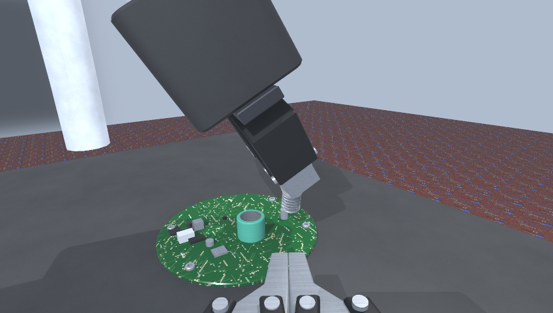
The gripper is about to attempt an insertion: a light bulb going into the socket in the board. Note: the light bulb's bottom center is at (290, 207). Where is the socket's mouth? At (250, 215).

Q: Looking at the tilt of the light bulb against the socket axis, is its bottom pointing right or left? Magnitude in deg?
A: Left, 4°
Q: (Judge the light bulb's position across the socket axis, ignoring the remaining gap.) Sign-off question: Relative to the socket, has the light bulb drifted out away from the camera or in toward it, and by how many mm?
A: Out away from the camera, 8.2 mm
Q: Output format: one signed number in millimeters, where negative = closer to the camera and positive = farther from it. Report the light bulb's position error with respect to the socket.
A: 8.2
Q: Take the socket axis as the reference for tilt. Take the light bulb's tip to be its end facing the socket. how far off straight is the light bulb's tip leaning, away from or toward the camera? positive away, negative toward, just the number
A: +9°
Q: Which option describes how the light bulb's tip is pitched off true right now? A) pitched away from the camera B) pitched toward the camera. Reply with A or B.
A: A
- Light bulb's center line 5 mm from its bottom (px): (290, 202)
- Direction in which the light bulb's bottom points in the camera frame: [-0.06, 0.89, 0.45]
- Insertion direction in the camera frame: [0.01, 0.95, 0.31]
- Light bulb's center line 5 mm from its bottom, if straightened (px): (290, 201)
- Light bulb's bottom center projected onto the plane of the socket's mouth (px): (290, 209)
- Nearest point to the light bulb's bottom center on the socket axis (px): (250, 214)
